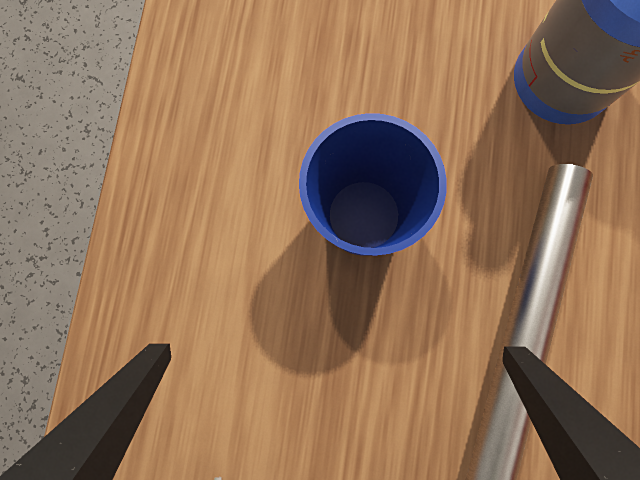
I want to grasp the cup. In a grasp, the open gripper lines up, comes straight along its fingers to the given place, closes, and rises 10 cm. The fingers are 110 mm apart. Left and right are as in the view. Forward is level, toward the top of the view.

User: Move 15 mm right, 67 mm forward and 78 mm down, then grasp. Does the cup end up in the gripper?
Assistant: Yes.

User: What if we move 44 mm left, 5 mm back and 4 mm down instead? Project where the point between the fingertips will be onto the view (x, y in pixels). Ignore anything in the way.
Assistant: (204, 364)

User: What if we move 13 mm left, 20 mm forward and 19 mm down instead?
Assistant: (300, 294)
